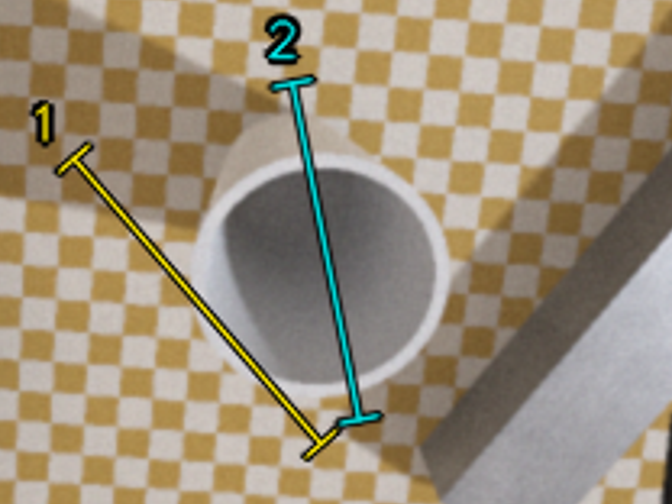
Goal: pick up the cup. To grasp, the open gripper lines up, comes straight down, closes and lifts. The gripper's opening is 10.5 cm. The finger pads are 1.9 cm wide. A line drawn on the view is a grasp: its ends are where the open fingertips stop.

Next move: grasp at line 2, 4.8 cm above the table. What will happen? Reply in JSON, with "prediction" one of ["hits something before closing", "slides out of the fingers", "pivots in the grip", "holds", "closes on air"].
{"prediction": "holds"}
